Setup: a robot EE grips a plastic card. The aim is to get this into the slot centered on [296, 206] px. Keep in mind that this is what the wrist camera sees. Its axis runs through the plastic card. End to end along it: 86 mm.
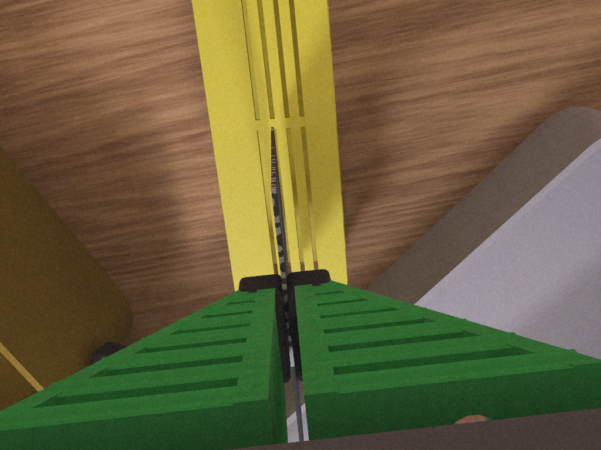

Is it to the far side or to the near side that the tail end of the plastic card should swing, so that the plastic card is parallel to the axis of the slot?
far side

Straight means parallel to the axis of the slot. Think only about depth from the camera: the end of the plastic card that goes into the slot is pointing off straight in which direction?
Away from the camera

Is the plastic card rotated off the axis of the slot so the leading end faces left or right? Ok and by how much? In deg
left, 5.0 degrees

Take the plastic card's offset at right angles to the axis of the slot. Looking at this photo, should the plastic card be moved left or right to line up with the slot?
It should be moved right.

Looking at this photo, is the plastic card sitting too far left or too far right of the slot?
It's sitting too far left.

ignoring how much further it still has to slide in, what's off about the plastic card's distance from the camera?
it's too close

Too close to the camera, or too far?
Too close.
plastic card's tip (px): (281, 208)
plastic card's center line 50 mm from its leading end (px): (284, 260)
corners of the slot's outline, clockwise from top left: (286, 130), (290, 129), (305, 275), (301, 276)
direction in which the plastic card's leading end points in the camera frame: [-0.05, -0.29, 0.96]
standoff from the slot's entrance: 8 mm
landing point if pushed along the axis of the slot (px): (283, 201)
